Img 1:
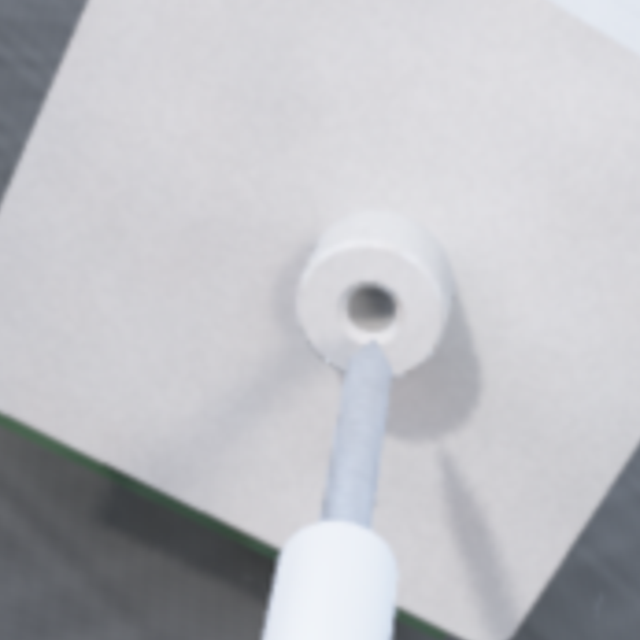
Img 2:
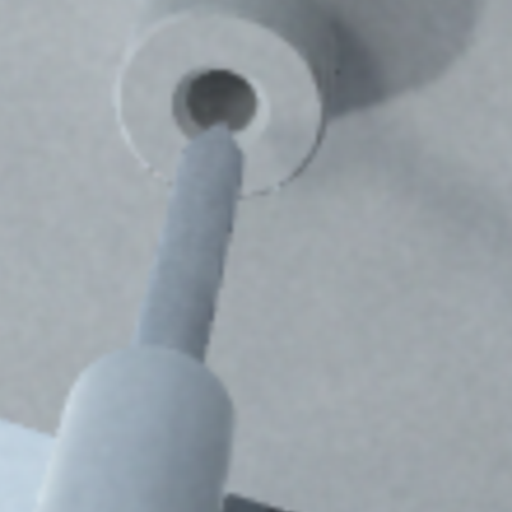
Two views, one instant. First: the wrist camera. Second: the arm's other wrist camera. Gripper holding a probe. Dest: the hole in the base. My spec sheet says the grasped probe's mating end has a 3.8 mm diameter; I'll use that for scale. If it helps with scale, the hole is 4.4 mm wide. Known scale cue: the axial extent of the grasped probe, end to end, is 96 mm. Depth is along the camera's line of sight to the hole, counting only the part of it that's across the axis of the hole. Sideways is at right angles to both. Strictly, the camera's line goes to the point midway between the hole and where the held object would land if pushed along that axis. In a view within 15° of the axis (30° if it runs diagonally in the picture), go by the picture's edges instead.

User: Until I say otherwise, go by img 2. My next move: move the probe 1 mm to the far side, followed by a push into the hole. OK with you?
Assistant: No. Swing the probe's tail end 4° to the far side, pivoting on its tip. Then make that move, and push it straight in.

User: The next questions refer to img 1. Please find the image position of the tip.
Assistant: (373, 342)

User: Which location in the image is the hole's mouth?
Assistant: (370, 313)

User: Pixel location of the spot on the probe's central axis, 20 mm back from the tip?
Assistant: (356, 452)

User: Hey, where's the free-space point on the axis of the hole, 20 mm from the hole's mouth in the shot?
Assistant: (337, 410)

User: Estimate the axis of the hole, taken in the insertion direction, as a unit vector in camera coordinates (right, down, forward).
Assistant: [-0.01, -0.53, 0.85]

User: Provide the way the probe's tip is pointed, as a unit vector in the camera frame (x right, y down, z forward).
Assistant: [-0.07, -0.55, 0.83]

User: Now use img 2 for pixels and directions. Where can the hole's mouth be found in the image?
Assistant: (220, 107)

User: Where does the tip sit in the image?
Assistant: (221, 127)

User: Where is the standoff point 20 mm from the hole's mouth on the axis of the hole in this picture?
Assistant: (180, 263)

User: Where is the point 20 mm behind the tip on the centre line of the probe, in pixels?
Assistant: (187, 267)

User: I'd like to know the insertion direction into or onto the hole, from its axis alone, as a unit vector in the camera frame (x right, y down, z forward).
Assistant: [-0.01, -0.53, 0.85]

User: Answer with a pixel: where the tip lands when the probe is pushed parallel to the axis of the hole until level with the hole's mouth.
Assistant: (229, 94)

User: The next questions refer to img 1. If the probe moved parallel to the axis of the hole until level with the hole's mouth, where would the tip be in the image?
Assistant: (380, 321)
